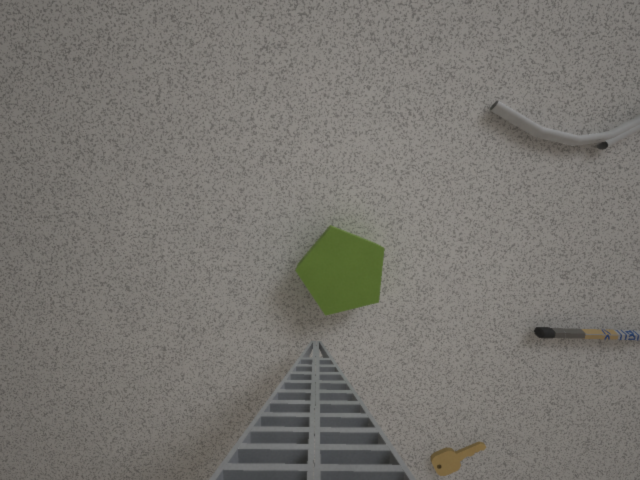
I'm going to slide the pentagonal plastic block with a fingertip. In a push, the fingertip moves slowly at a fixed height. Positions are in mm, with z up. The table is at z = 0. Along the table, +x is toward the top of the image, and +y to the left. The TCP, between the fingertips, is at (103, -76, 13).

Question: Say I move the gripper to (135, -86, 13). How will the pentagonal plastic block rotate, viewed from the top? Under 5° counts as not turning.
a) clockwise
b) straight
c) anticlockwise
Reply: b
